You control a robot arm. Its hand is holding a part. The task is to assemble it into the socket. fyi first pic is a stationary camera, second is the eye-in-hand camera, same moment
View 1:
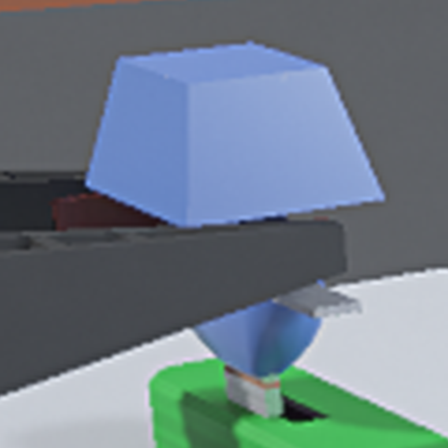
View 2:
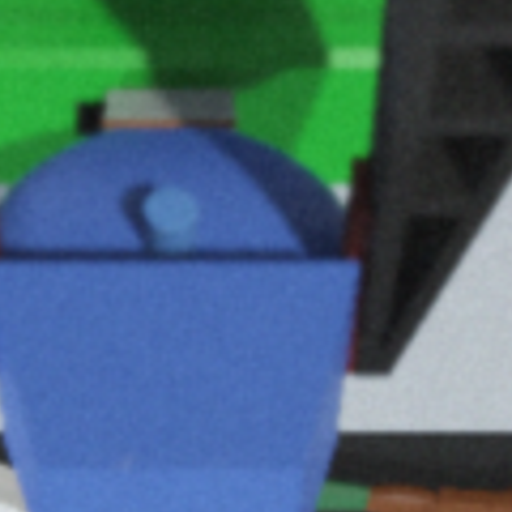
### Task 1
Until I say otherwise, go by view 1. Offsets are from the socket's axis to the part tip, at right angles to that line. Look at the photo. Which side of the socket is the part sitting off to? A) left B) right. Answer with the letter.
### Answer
A

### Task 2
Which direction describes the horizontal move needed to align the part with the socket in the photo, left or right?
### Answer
Right
